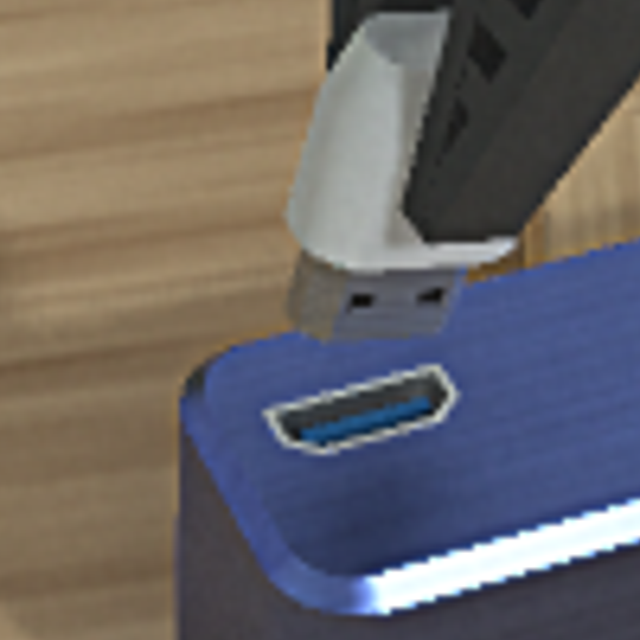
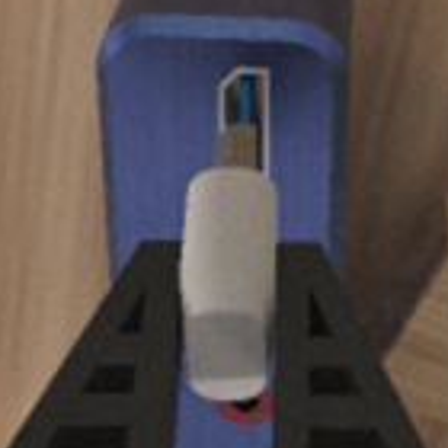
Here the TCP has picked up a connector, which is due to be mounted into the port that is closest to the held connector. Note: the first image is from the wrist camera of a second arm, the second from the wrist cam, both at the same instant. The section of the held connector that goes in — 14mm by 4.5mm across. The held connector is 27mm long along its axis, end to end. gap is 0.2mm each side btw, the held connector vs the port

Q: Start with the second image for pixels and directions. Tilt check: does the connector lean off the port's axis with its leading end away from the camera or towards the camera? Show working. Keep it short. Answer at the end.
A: If it were straight, the connector would be seen about 32° from end-on
It's seen about 46° from end-on
Its back end leans 46 - 32 = 14° away from the camera, so its leading end points towards the camera
So: Towards
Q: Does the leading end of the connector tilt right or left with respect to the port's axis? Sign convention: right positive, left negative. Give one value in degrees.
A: -6
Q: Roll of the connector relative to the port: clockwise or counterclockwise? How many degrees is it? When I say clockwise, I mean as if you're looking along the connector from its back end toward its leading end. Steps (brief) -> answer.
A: Across its leading end, its midline runs from [218, 165] to [256, 165]
Matched to the port, that would run from [218, 165] to [256, 165]
So it's rolled about 0°
So: 0°
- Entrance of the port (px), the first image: [366, 412]
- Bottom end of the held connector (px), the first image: [371, 324]
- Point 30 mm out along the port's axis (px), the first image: [384, 136]
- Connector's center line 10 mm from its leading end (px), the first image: [401, 223]
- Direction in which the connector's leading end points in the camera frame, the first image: [-0.18, 0.78, 0.59]
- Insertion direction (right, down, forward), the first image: [0.03, 0.71, 0.70]
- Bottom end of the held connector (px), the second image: [237, 165]
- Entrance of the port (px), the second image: [244, 123]
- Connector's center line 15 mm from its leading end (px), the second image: [231, 263]
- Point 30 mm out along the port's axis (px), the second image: [215, 267]
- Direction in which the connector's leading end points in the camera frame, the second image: [0.01, -0.65, 0.76]
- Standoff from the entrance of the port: 9.9 mm
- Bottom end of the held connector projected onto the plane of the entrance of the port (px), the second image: [245, 123]
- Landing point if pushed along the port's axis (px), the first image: [365, 411]
